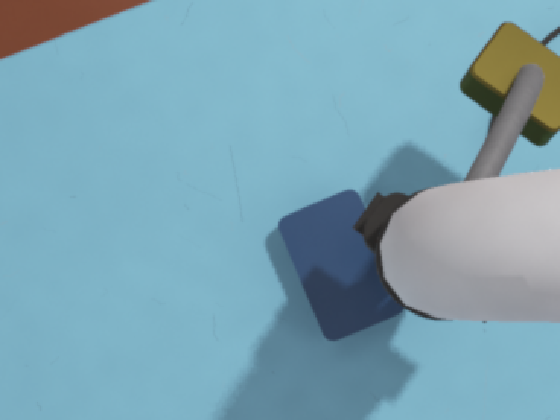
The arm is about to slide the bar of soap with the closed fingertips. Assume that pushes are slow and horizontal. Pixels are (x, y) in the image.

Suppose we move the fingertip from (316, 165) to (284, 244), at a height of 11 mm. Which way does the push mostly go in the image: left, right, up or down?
down

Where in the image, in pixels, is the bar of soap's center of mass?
(341, 265)

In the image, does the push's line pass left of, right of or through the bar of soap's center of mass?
Left of it

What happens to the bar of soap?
It slides, and turns counterclockwise by about 30° (seen from above).
